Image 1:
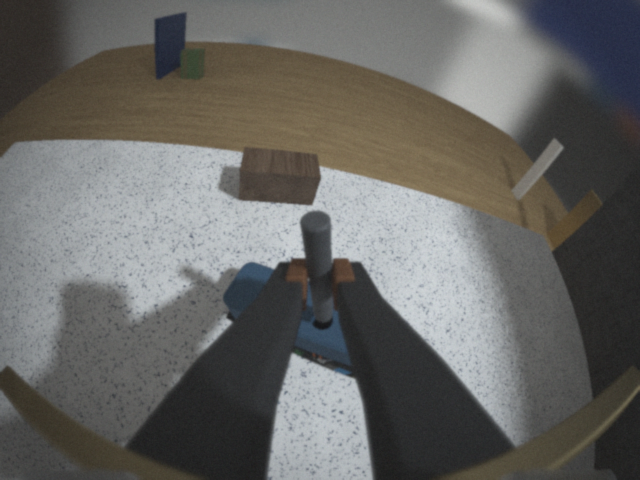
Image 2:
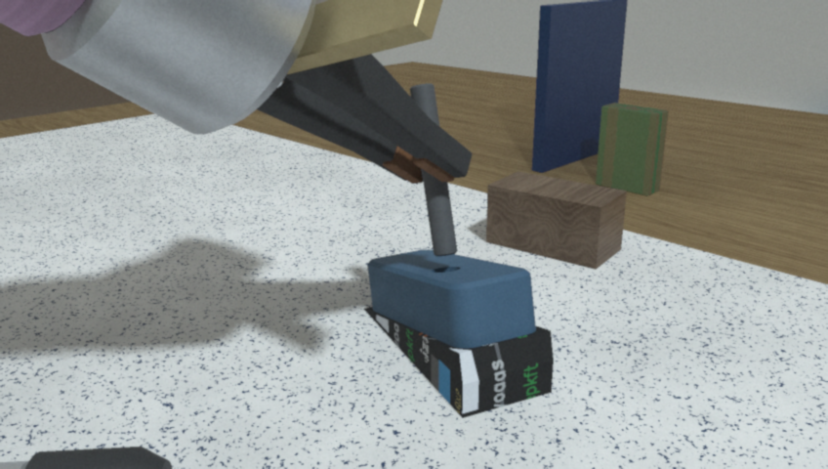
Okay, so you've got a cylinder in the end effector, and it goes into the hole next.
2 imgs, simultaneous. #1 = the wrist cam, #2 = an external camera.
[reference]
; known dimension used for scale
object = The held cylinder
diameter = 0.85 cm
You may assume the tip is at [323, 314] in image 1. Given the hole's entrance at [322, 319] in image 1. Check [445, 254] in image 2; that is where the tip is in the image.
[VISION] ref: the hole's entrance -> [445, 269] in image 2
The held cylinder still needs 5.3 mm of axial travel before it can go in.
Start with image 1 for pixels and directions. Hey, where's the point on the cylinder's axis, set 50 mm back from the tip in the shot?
[317, 241]
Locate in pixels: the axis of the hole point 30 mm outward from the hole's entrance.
[322, 287]
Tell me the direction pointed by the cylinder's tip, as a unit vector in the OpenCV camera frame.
[0.05, 0.67, 0.74]
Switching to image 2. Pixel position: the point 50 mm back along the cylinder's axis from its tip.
[425, 112]
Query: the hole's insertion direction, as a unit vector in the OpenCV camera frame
[0.12, 0.99, 0.12]
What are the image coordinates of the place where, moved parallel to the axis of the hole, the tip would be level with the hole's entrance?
[447, 269]
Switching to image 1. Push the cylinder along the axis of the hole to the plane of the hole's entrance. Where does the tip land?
[323, 319]
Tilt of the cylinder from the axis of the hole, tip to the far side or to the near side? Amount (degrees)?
0°
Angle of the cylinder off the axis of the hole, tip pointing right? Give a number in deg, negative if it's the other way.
+3
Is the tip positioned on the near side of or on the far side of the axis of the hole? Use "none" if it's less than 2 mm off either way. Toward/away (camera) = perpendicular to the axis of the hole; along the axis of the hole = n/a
none
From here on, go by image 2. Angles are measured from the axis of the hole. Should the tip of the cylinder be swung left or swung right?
It should be swung left.
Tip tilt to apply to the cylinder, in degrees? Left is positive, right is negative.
+2°
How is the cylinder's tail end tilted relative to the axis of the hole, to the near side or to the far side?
far side
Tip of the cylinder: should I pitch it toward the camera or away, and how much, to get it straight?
Away, 2°
